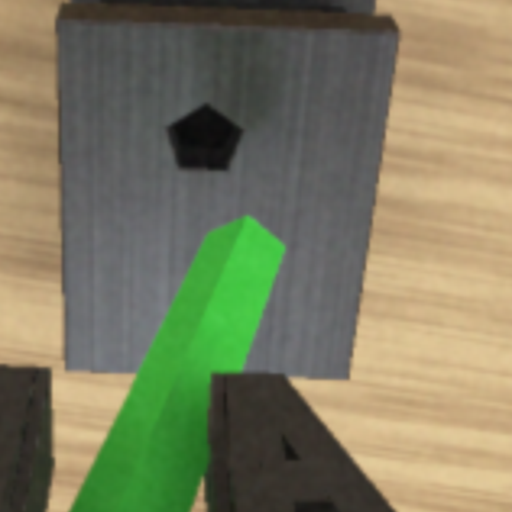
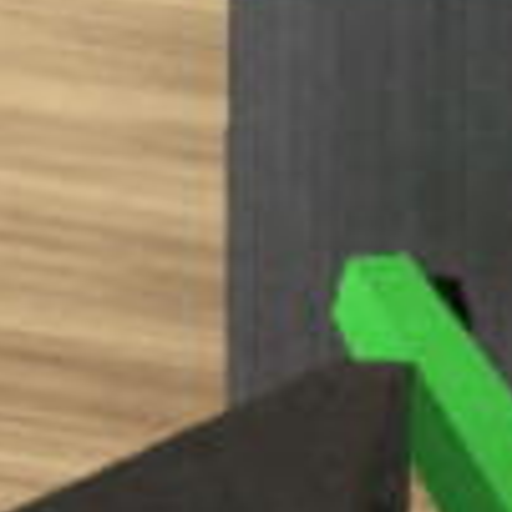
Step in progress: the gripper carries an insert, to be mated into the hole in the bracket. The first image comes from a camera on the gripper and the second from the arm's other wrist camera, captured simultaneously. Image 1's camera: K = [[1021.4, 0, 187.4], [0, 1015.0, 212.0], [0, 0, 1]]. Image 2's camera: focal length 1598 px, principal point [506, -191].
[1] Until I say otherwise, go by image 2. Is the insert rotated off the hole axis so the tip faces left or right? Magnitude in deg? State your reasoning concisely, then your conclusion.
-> Tip at [378, 294]
30 mm back along its center line: [463, 429]
If it were straight, that would be at [344, 439]
The difference has a component of 115.5 px right
At about 15.09 px/mm, that's 115.5 / 15.09 = 7.7 mm
Its rear end leans asin(7.7 / 30) = 15° that way, so its tip points left
Answer: 15 deg left
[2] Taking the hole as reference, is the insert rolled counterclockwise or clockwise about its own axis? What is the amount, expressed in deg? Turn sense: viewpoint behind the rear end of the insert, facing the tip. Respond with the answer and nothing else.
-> 0 deg
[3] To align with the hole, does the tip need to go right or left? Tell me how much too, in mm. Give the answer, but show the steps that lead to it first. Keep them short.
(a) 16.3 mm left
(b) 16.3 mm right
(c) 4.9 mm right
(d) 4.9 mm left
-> Tip at [378, 294], hole at [431, 314]
Gap along the axis ≈ 12.4 mm
Pushed straight in, it lands at [387, 252]
Its miss has a component of 53.5 px left
Scale that way ≈ 10.81 px/mm
Offset = 53.5 / 10.81 = 4.9 mm
Answer: c
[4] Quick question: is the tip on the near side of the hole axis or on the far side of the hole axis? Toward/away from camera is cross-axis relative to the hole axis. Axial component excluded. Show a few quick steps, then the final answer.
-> Image 2: tip at [378, 294], hole at [431, 314]
Image 1: tip at [245, 251], hole at [204, 141]
Let g be the gap along the axis, d the offset away from image 2's camera, and s the offset to the right in image 2
s ≈ -4.9 mm
In image 2 it looks -1.1 mm out along the axis: 0.32 g + 0.95 d + 0.05 s = -1.1
In image 1 it looks 10.8 mm out along the axis: 0.43 g - 0.88 d - 0.22 s = 10.8
Solving: g = 12.3 mm, d = -5.0 mm
Answer: Near side
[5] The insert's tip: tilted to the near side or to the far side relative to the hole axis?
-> Far side
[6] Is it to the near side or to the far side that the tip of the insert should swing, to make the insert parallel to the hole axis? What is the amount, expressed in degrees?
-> 3 deg to the near side
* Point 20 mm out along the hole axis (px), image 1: [208, 238]
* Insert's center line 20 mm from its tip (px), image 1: [193, 374]
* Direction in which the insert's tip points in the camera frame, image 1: [0.26, -0.47, 0.84]
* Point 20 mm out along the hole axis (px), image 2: [421, 397]
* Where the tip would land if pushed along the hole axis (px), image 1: [239, 191]
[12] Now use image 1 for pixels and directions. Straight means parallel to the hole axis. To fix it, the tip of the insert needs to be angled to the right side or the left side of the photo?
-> It needs to be angled to the left side.
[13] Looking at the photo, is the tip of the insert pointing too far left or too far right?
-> It's pointing too far right.
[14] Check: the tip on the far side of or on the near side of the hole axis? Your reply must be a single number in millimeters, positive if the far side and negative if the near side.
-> +6.3
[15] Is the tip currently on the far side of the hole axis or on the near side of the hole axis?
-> Far side
